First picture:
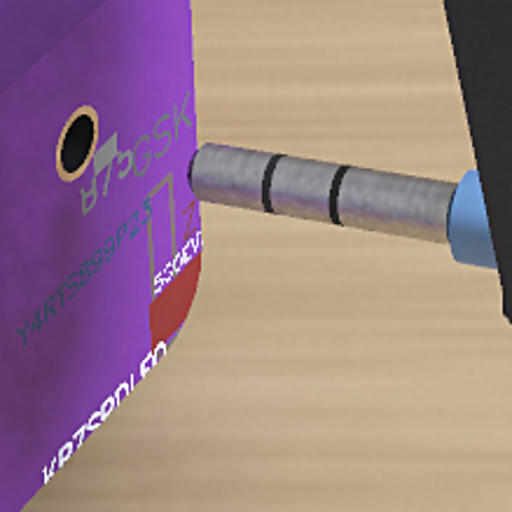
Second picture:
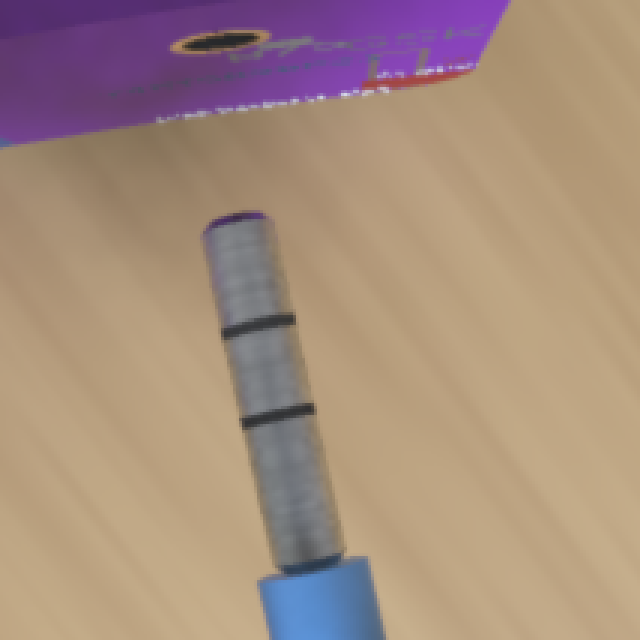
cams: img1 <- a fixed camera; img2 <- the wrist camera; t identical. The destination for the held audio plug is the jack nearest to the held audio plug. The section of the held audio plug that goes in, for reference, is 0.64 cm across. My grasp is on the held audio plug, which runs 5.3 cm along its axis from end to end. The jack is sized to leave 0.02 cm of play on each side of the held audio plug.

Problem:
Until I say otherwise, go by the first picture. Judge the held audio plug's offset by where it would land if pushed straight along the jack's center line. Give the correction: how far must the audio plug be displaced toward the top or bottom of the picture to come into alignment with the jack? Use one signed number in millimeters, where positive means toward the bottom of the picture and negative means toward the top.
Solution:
+1 mm
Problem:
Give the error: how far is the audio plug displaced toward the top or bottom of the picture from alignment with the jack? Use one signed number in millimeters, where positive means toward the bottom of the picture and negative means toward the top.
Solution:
-1 mm
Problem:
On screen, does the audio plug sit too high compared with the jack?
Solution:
Yes
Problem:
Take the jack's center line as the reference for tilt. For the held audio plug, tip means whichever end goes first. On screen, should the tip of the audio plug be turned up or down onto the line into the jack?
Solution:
up
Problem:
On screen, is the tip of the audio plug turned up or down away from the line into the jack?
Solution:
down
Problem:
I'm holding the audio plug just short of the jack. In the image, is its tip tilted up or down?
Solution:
Down
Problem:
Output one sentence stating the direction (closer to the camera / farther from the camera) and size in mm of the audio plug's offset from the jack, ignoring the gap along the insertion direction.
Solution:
The audio plug is 2 mm closer to the camera.
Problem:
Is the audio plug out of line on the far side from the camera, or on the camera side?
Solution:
On the camera side, 2 mm.
